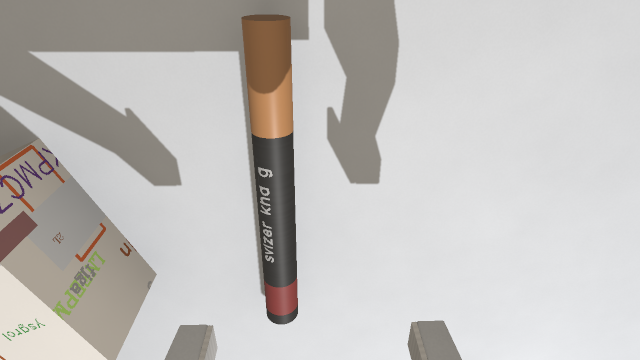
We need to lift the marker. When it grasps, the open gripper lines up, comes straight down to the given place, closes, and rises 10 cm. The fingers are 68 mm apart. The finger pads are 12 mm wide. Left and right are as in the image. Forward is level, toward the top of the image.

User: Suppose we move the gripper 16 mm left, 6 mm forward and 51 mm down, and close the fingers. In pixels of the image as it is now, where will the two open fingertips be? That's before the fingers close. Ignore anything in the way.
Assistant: (201, 233) and (350, 231)

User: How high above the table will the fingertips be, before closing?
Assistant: 5 mm

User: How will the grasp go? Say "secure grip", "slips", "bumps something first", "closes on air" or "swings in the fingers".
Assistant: secure grip

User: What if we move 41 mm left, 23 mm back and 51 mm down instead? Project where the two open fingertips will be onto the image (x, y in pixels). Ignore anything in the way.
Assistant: (159, 280) and (298, 278)
